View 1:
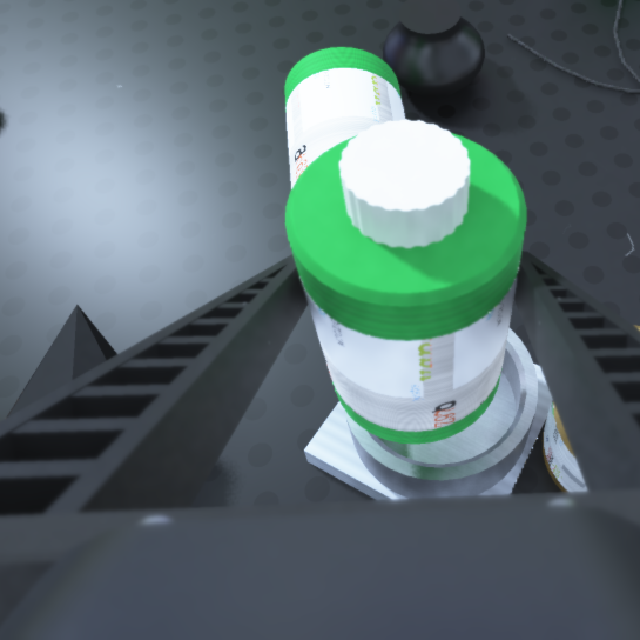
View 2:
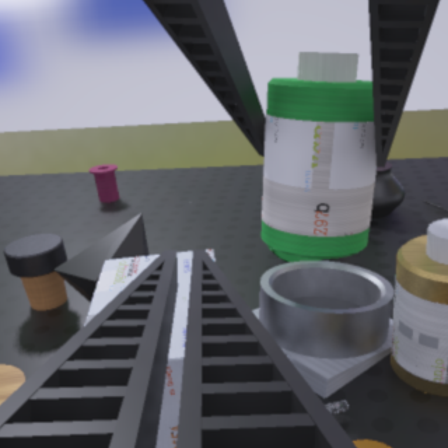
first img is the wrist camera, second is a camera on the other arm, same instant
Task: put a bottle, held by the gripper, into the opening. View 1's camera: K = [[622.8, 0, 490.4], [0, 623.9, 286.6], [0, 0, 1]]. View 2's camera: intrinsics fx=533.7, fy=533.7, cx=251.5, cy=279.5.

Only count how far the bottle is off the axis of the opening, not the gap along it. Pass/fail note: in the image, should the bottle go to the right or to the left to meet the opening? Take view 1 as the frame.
To the right
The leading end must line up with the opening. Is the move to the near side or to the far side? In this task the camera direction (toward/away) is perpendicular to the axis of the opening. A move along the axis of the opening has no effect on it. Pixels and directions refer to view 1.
Far side
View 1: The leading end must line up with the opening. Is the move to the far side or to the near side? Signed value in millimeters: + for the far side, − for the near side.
6.4
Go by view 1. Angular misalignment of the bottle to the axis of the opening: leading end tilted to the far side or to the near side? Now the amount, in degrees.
0°
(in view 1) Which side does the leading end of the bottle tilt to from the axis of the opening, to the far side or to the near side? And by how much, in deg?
0°
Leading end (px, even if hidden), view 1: (418,366)
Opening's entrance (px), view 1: (441,383)
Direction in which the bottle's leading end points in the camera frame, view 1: [-0.06, 0.58, 0.81]
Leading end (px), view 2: (313,241)
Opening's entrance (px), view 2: (326,284)
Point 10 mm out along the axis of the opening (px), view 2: (327,267)
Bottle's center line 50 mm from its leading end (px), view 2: (321,145)
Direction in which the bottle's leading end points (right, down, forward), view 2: [-0.03, 0.92, 0.39]
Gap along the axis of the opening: 25.8 mm
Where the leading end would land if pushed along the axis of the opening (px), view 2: (309,286)
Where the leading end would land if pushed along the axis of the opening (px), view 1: (420,400)
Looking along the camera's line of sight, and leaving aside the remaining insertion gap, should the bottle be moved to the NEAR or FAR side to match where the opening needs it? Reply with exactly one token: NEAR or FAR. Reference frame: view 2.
FAR
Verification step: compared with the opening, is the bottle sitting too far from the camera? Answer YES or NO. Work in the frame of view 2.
NO
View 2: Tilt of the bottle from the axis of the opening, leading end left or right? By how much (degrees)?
0°
